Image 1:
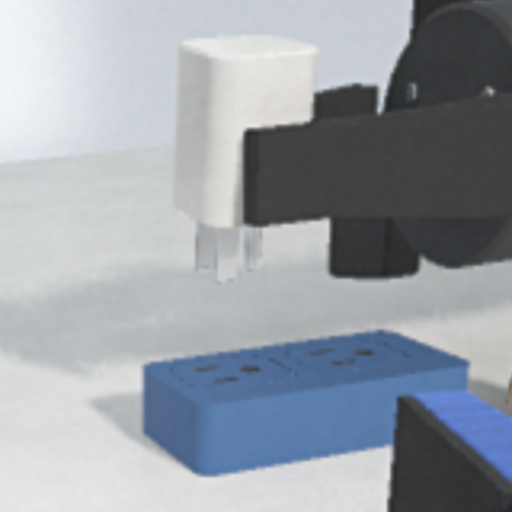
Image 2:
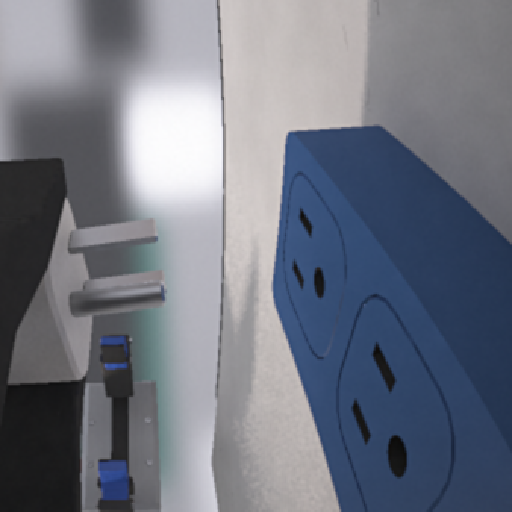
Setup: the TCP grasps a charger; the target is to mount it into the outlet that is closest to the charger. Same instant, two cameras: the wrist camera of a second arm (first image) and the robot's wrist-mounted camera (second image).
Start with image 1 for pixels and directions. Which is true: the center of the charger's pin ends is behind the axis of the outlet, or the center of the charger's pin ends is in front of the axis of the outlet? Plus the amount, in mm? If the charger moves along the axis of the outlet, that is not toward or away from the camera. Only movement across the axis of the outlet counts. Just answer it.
0.8 mm behind

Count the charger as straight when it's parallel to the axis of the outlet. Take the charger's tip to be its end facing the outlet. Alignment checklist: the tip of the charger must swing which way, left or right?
right

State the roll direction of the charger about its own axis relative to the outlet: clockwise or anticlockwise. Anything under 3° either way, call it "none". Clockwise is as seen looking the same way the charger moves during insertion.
none

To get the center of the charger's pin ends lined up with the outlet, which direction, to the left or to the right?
right

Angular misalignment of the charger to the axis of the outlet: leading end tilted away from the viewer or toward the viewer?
away

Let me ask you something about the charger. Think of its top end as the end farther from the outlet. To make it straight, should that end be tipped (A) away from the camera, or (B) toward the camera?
A
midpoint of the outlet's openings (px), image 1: (231, 371)
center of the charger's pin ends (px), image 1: (231, 272)
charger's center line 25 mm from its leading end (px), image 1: (237, 181)
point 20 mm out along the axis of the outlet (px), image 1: (233, 303)
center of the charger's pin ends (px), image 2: (162, 272)
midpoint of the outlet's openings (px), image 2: (309, 263)
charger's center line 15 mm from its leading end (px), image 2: (83, 283)
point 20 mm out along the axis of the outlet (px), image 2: (208, 274)
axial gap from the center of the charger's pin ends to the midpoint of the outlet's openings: 28.7 mm
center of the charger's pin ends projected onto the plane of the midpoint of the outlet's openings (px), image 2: (309, 258)
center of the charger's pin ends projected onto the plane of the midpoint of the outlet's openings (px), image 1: (229, 371)

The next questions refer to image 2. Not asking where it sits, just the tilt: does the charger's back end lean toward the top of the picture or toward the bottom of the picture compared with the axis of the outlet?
down

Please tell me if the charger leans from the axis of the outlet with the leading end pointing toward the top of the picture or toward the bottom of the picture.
up
